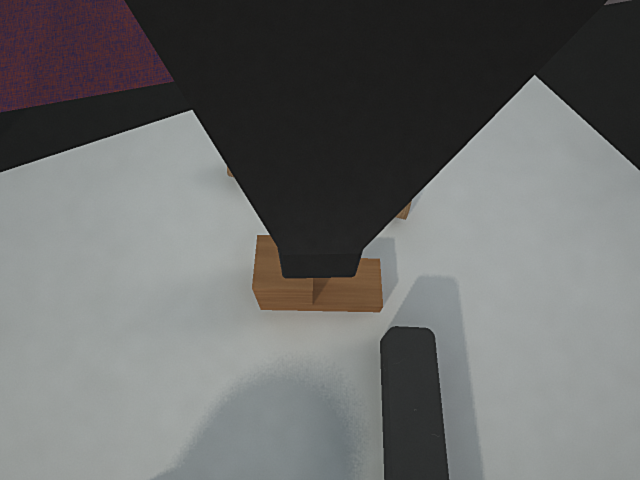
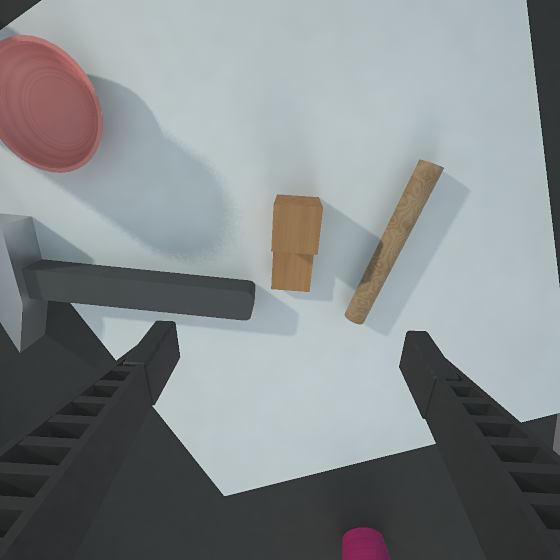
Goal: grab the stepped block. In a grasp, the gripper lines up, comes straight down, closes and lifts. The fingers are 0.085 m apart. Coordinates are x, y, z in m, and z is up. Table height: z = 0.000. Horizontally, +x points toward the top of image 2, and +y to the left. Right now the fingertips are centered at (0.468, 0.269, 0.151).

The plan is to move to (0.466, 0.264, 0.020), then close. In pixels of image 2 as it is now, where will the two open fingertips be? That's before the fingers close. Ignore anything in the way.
(244, 242) and (355, 246)

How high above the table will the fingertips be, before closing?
0.020 m

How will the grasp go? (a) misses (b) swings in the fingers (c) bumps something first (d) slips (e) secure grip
e
